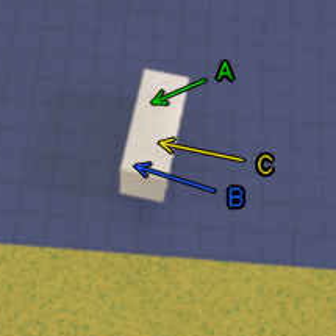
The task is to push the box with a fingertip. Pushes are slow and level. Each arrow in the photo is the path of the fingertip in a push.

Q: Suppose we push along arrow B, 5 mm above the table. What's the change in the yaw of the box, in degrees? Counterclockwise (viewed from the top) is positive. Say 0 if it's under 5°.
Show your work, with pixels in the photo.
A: The push goes from [214, 190] to [136, 166].
In the photo, it goes mostly left.
The center of mass is at [153, 136]. Projected to the push's height, it's at [152, 145].
The push's line passes below the center of mass.
Pushing left, below the center of mass, turns it clockwise.
Answer: -32
